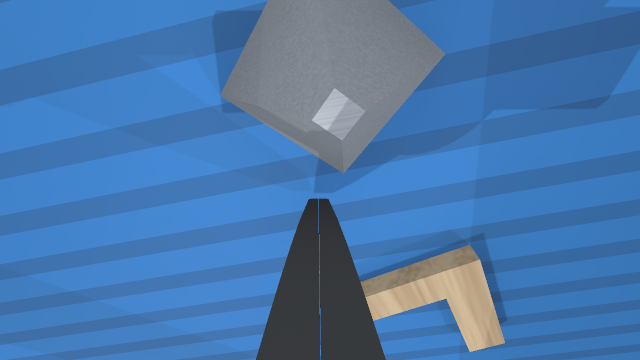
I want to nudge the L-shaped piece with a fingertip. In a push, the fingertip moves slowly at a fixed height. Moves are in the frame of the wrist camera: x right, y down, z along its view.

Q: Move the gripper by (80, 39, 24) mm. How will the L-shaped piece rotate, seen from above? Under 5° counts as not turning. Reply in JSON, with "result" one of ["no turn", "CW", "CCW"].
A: {"result": "CW"}
